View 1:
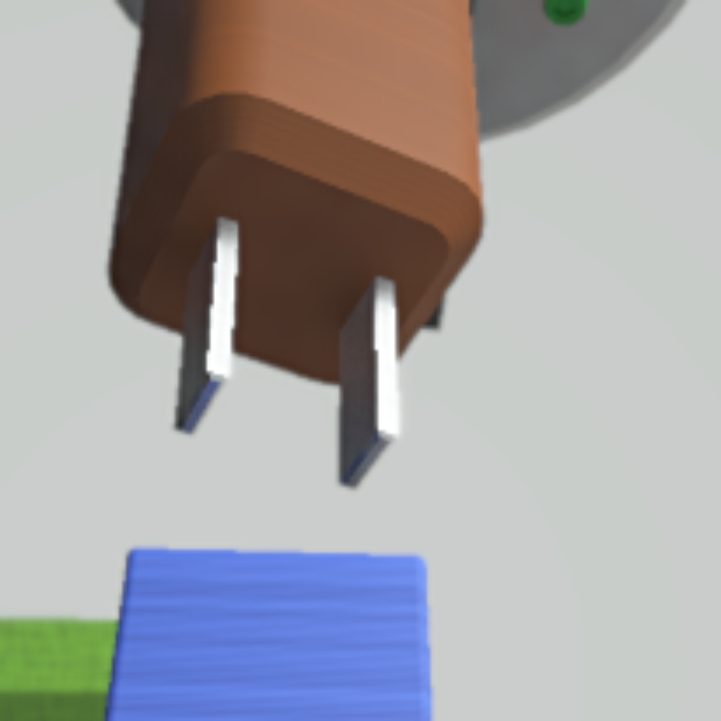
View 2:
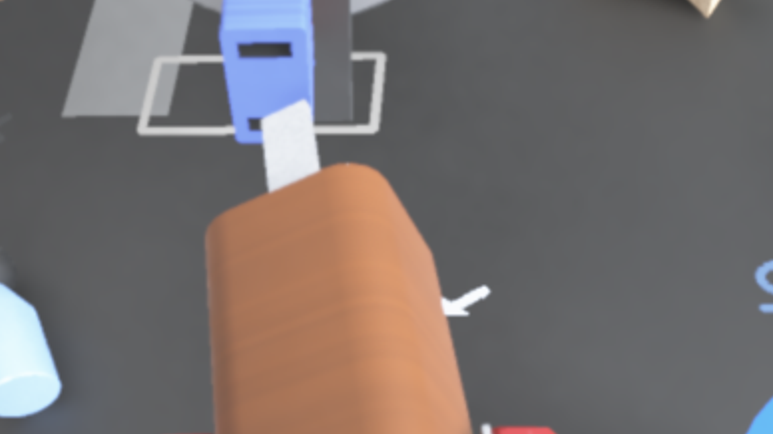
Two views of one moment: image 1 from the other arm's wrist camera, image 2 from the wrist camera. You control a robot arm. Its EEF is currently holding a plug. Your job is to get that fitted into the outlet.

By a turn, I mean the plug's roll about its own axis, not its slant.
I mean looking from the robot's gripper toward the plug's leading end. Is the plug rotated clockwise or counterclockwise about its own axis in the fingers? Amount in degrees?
Counterclockwise, 24.1°
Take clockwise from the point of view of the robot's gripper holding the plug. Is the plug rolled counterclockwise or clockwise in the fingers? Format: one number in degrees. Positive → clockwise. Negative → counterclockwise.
-24.1
